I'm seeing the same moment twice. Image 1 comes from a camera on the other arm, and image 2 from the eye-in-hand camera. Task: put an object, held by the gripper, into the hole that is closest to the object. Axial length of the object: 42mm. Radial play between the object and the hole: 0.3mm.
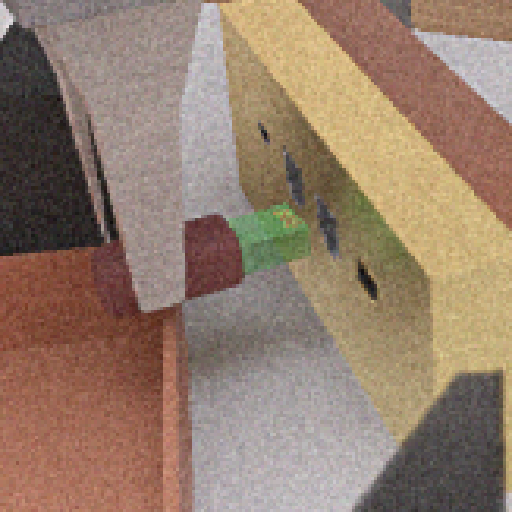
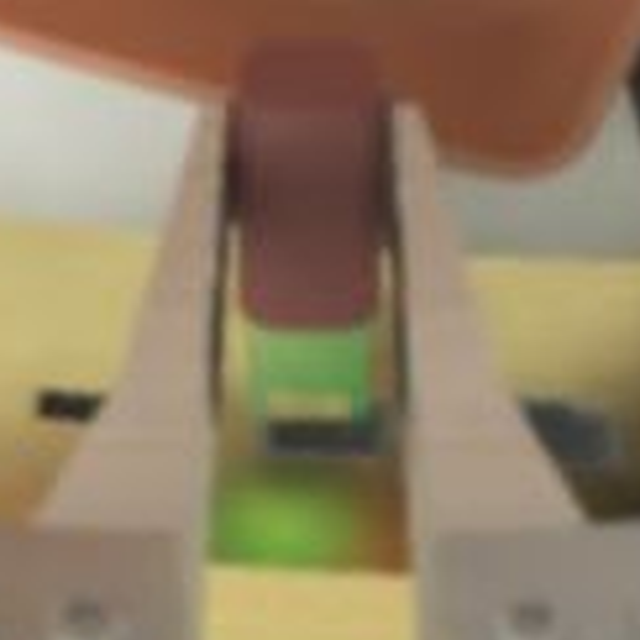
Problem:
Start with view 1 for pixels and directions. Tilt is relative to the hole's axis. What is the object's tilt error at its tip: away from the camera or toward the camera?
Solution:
The tip is off by 5.4° away from the camera.

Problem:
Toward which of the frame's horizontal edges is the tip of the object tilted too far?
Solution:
Toward the top edge

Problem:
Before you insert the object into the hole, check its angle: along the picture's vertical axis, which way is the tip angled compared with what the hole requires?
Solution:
Up

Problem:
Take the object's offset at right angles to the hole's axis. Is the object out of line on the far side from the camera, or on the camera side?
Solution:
On the camera side, 3.3 mm.

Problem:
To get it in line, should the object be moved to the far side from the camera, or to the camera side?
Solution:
To the far side from the camera, 3.3 mm.
